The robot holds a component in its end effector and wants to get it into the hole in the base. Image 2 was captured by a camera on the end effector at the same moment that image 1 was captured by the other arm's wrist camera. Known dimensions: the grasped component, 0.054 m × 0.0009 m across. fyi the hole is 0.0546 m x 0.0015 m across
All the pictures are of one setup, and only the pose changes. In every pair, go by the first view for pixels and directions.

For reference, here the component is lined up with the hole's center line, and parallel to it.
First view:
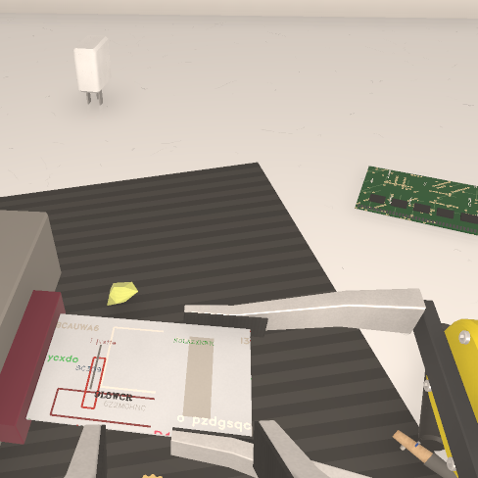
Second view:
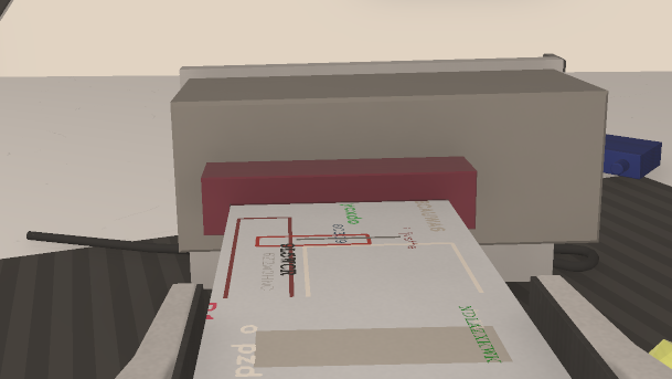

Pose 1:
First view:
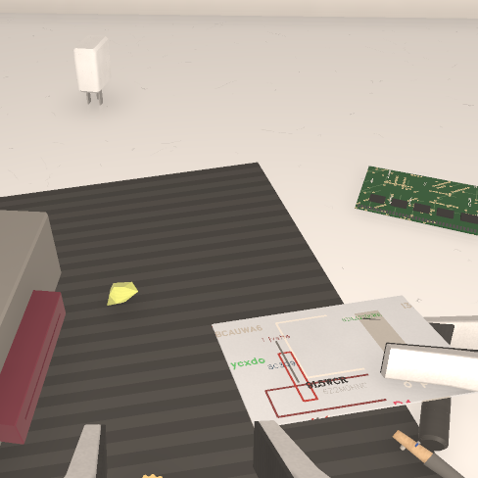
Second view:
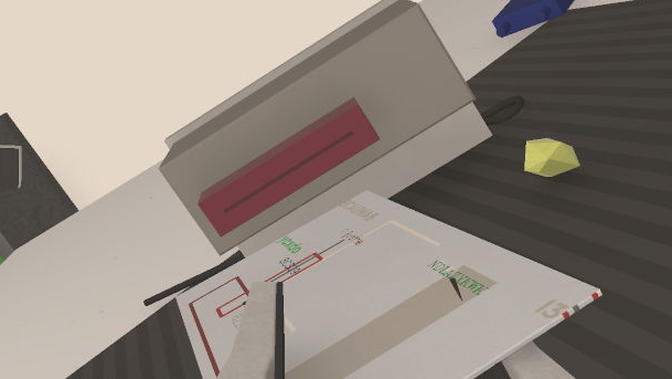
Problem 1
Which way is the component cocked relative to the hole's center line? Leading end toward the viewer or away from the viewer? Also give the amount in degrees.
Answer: 10° toward

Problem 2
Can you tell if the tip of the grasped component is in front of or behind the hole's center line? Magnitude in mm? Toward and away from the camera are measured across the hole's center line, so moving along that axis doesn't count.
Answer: 6 mm in front

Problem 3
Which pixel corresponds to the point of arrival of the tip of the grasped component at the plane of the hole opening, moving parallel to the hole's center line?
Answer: [40, 352]
